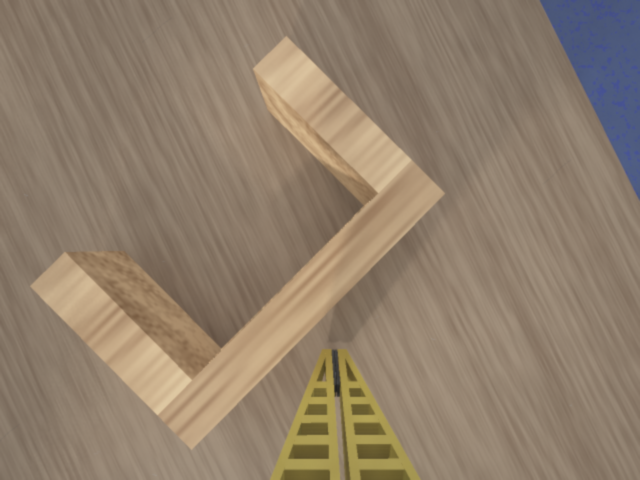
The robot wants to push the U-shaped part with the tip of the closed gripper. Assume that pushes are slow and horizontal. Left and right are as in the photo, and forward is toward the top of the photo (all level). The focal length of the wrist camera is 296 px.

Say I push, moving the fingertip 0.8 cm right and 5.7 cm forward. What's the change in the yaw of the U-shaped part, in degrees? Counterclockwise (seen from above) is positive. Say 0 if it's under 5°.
11
